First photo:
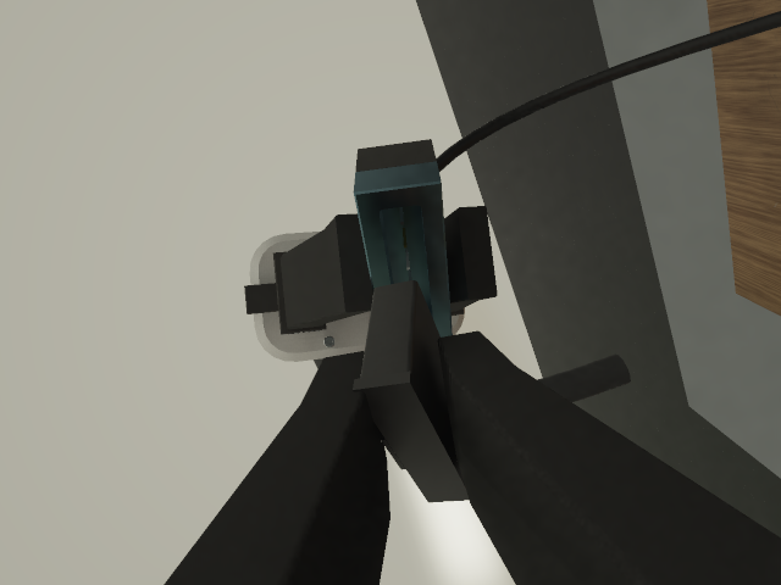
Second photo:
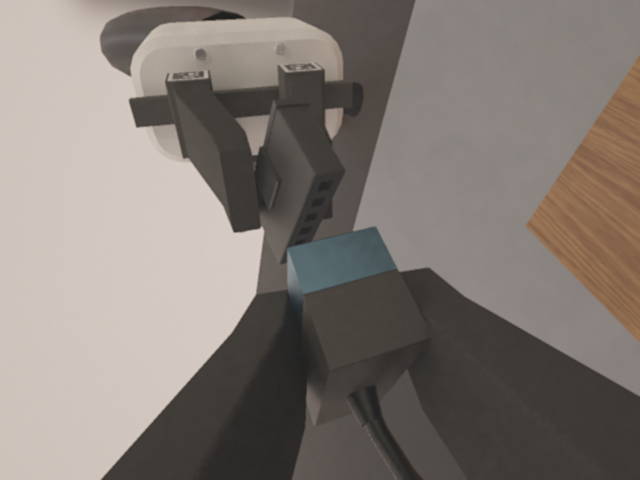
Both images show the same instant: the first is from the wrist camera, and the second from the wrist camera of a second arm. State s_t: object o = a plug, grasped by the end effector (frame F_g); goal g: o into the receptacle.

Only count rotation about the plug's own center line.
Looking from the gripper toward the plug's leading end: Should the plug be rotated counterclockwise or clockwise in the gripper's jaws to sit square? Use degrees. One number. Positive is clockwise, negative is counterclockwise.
+12

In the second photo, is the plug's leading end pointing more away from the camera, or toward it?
toward

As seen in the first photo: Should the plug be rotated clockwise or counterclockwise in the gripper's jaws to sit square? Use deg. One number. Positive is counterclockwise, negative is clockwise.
-12
